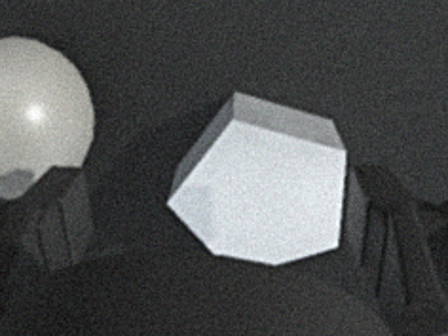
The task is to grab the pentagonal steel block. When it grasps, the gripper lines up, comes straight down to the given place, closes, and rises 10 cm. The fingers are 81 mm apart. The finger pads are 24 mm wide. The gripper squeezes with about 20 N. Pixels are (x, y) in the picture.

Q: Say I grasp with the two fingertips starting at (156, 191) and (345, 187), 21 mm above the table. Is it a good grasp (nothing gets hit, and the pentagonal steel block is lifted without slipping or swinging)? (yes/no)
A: yes
